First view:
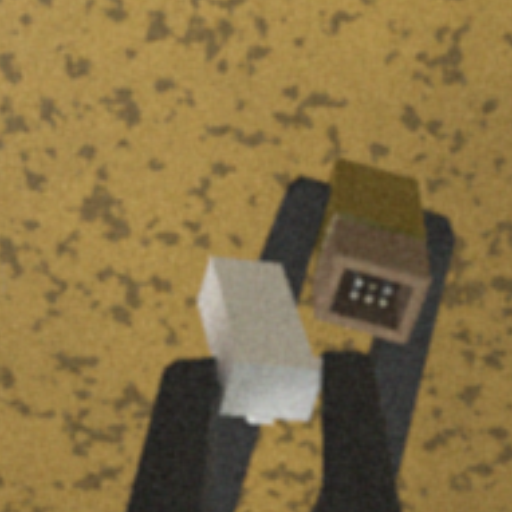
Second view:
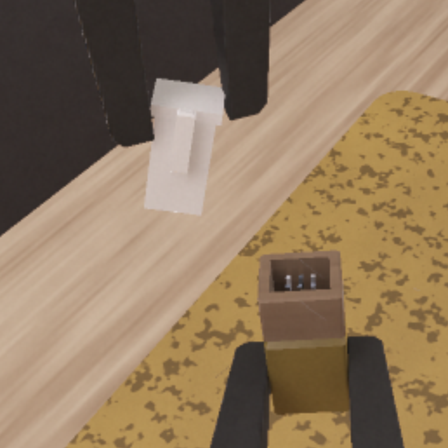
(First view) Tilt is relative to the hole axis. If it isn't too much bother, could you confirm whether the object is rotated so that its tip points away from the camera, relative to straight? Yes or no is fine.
No
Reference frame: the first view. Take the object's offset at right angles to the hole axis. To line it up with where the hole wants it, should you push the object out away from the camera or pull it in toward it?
Push out
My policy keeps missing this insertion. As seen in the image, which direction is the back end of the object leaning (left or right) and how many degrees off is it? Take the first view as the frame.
Right, 14 degrees
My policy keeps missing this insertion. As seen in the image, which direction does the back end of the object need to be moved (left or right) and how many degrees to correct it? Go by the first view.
Left, 14 degrees
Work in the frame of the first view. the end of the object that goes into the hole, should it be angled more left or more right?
right
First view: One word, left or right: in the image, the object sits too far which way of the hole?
left
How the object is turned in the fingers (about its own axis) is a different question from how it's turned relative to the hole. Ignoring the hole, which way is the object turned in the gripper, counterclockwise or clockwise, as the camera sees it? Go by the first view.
It's turned clockwise in the gripper.
